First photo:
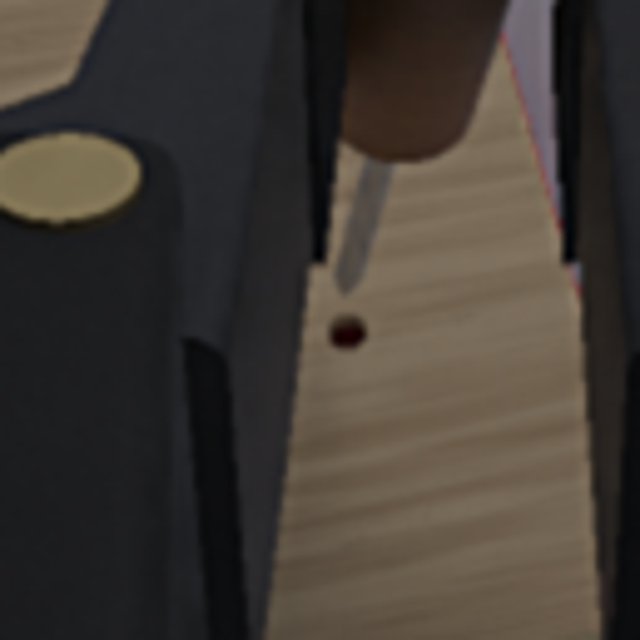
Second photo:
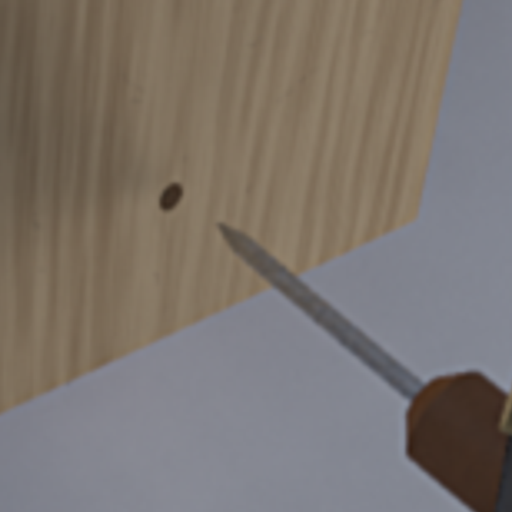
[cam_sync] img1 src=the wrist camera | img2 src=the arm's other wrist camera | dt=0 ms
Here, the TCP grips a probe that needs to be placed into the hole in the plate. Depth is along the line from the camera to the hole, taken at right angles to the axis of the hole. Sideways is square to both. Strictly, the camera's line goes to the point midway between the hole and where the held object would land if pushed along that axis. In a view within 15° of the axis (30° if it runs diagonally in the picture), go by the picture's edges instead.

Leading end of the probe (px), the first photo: [343, 294]
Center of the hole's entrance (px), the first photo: [347, 332]
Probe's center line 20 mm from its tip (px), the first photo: [384, 142]
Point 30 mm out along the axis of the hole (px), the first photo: [320, 104]
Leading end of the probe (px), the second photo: [217, 223]
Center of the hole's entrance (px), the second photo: [171, 197]
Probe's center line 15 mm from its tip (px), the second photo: [347, 334]
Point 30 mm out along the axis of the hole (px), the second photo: [458, 370]
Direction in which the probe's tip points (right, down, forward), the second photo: [-0.76, -0.53, 0.37]
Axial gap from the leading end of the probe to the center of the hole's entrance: 5.1 mm
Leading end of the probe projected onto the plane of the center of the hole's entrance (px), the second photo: [174, 196]
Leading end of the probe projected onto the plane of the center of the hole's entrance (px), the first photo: [347, 327]
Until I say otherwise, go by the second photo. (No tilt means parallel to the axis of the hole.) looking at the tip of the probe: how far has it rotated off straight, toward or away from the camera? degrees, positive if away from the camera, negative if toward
-4°
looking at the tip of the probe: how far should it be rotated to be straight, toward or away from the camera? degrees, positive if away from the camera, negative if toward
+4°
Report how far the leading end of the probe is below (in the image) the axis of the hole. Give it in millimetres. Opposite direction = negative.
-0.2
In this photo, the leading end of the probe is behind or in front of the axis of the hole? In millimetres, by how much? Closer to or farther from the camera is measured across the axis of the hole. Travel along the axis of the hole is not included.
0.3 mm behind
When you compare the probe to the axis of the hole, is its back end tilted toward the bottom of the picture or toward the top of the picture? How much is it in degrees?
8° down
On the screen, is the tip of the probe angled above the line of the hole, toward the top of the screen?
Yes
